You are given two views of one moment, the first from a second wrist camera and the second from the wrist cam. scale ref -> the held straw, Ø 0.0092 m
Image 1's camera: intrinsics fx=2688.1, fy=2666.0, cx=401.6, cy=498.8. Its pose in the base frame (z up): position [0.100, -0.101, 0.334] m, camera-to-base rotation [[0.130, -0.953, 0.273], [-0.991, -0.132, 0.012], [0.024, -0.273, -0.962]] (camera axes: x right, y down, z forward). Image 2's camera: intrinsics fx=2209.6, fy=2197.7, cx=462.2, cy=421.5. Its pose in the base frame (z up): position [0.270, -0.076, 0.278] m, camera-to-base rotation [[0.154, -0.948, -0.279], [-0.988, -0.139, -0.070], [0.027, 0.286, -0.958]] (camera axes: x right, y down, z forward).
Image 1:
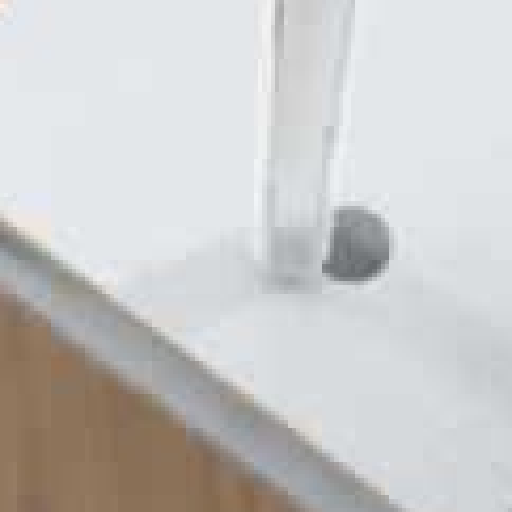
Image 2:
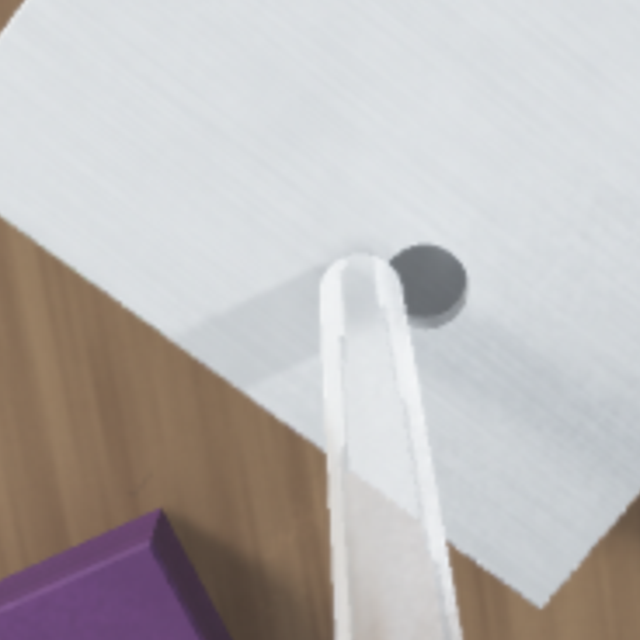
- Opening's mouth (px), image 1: [351, 244]
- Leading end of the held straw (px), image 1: [290, 242]
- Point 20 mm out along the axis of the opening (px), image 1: [352, 179]
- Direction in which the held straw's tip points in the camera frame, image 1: [-0.07, 0.22, 0.97]
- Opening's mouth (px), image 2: [424, 287]
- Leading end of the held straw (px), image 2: [360, 293]
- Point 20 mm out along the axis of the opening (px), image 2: [426, 330]
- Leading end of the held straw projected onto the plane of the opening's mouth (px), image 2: [360, 290]
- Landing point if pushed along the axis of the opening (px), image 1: [290, 247]
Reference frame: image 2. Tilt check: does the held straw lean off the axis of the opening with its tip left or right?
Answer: Left
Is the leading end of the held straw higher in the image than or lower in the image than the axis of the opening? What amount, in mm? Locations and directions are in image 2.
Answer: 0 mm
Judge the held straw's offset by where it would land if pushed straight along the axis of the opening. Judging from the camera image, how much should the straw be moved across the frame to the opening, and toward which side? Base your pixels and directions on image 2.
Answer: 7 mm toward the right
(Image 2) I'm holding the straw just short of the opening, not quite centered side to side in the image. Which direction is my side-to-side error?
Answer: Leftward.
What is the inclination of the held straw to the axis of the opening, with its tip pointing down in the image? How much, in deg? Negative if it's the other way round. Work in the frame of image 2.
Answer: -3
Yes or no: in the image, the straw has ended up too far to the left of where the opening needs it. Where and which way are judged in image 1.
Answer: Yes
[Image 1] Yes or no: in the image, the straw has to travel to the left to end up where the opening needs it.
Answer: No
